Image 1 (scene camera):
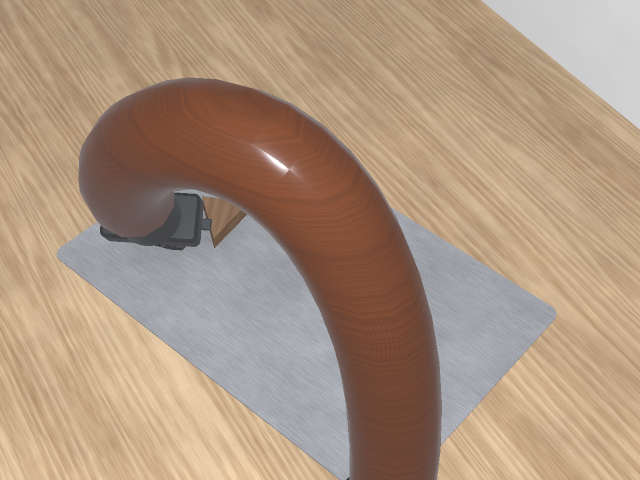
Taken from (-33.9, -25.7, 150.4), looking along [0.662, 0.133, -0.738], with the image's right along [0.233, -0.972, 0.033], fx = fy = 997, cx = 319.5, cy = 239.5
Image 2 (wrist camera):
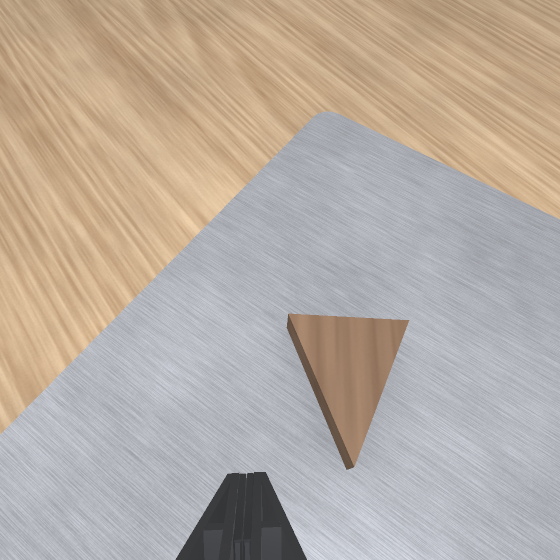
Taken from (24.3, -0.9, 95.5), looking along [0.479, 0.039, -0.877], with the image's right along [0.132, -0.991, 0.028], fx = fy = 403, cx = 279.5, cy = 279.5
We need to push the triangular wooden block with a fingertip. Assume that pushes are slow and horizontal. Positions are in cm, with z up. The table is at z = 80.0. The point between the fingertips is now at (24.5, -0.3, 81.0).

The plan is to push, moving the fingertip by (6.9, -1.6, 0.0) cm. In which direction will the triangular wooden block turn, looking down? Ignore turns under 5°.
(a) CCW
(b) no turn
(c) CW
c

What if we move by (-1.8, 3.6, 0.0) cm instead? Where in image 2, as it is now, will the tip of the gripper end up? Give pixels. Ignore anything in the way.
(120, 541)

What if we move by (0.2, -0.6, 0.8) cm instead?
(267, 484)

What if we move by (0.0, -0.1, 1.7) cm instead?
(249, 491)

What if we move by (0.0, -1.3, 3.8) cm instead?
(294, 496)
